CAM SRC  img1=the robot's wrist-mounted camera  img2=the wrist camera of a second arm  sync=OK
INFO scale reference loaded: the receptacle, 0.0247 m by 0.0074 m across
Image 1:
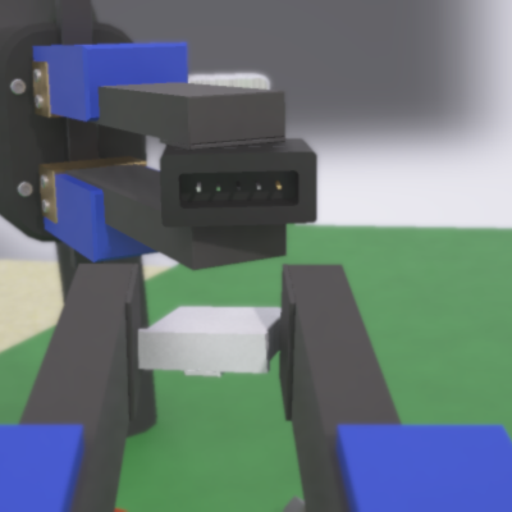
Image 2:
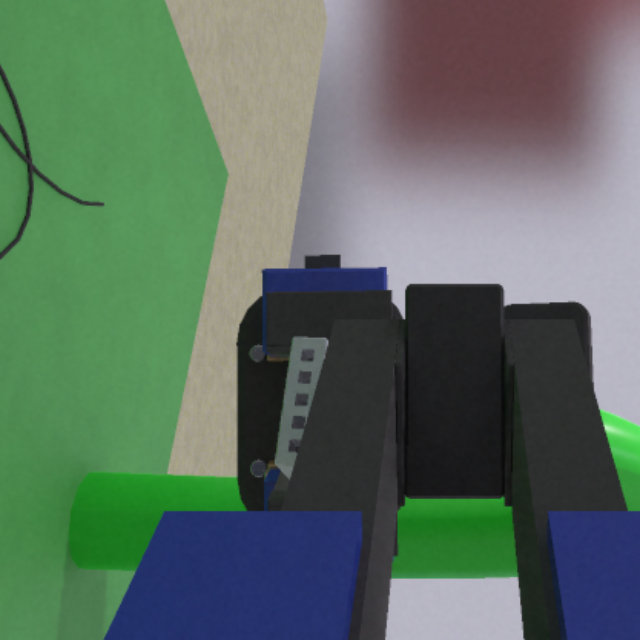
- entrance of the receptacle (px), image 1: (239, 189)
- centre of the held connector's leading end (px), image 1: (233, 322)
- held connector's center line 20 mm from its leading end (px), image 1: (201, 350)
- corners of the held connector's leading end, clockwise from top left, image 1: (178, 306), (288, 307), (290, 339), (180, 337)
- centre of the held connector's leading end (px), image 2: (301, 399)
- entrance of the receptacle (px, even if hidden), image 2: (454, 389)
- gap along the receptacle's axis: 4 mm
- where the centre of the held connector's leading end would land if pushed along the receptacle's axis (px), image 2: (298, 400)
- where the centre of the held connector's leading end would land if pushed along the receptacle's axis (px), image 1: (232, 316)

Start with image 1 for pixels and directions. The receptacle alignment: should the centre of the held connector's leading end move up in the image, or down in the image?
up

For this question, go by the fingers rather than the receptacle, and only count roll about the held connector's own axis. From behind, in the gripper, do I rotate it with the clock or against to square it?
with

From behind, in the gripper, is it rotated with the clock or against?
against

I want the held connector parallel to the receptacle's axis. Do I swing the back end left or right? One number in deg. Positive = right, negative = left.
19

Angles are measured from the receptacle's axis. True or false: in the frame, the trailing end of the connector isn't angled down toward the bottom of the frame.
True

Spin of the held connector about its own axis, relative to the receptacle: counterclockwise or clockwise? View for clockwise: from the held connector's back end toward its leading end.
counterclockwise
